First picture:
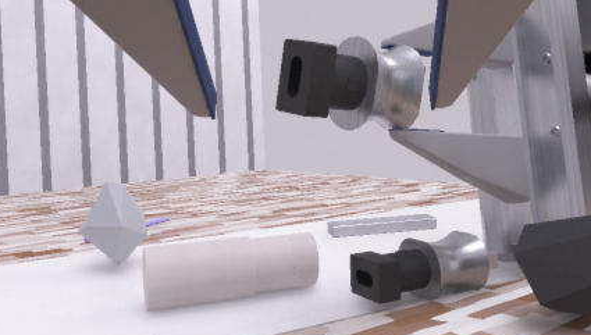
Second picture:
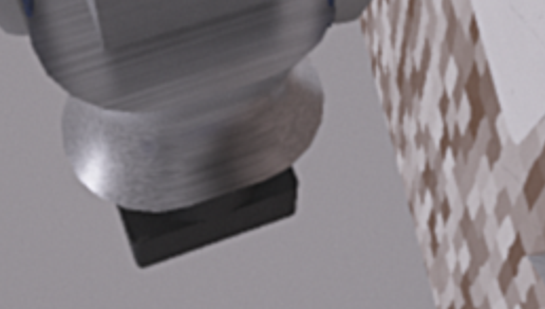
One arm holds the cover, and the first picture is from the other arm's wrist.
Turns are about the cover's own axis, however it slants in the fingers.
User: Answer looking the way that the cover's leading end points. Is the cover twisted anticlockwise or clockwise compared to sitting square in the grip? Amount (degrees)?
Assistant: 18° anticlockwise

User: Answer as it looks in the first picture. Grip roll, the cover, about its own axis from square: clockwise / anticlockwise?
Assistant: clockwise

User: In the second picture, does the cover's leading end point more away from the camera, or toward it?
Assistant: away
